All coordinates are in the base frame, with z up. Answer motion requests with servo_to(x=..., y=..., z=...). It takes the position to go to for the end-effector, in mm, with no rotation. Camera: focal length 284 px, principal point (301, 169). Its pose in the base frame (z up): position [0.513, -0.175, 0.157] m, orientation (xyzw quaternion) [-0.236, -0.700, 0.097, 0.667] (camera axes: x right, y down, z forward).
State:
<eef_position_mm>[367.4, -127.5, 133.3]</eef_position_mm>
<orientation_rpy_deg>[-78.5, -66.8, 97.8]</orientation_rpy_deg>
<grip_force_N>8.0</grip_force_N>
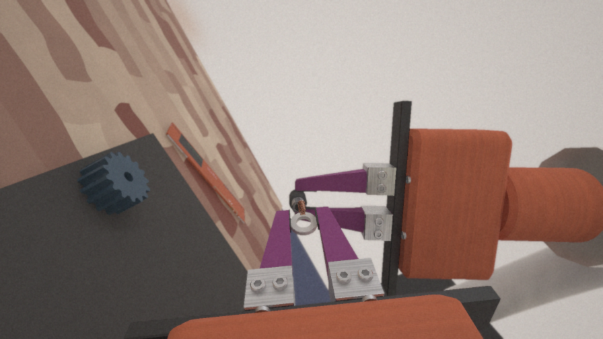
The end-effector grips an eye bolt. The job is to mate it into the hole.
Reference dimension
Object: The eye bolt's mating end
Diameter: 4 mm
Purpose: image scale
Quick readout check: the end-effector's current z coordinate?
133.3
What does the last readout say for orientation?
[-78.5, -66.8, 97.8]
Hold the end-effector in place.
servo_to(x=367.4, y=-127.5, z=133.3)
